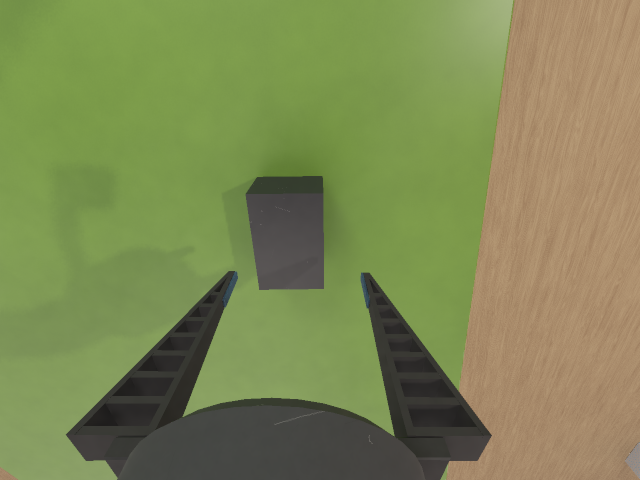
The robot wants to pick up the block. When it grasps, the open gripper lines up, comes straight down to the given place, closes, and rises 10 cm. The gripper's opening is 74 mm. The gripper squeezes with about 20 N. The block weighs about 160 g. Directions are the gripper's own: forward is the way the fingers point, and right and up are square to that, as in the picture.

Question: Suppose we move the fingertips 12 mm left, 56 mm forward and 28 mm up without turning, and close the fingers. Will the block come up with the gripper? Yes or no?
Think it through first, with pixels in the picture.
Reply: Open fingertips: (235, 198) and (337, 199)
Their height above the table: 28 mm
Way in: clear.
The fingers overlap it by 13 mm from their tips.
Width at the pads: 52 mm
Once gripped, the pads press on it head-on.
Weight: about 160 g
Center of mass: (290, 233), 32 mm horizontally from the middle of where it's gripped
The pads can hold that.
Answer: Yes

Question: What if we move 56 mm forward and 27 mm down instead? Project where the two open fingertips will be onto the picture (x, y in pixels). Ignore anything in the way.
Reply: (258, 261) and (348, 262)

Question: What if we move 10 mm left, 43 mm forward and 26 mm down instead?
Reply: (242, 268) and (337, 269)

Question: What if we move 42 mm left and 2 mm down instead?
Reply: (168, 277) and (291, 278)

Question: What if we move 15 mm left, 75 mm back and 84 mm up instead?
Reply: (35, 162) and (369, 167)
